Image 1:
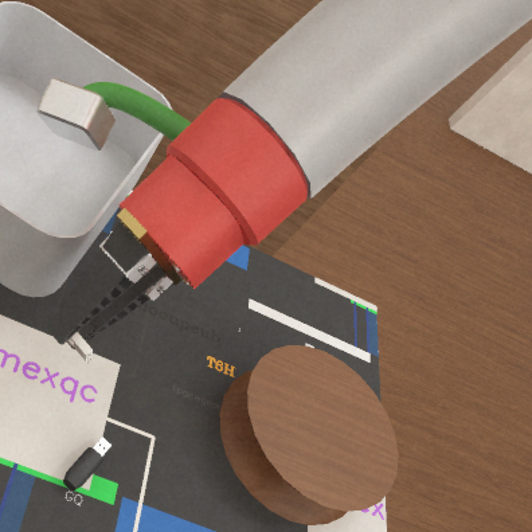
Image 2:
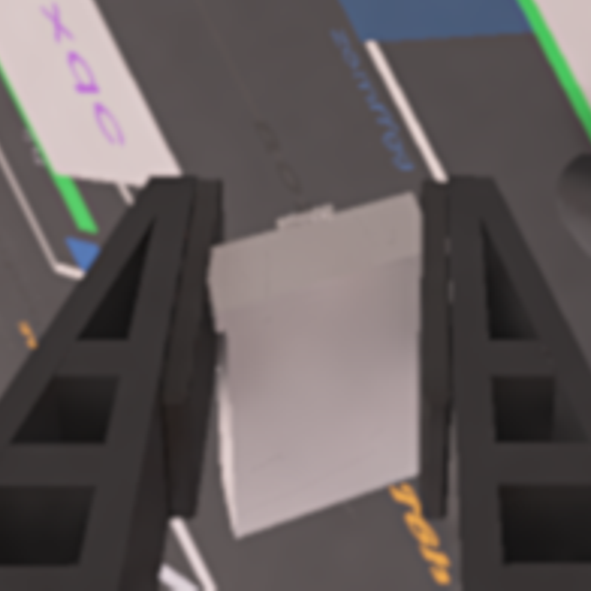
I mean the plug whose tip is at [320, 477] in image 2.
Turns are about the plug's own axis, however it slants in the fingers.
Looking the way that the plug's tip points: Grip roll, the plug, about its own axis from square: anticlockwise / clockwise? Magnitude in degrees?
anticlockwise, 19°
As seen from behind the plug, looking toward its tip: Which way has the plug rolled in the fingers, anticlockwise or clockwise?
anticlockwise
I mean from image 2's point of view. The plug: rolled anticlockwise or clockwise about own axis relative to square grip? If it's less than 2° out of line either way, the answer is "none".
anticlockwise
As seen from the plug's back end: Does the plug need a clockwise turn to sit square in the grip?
yes
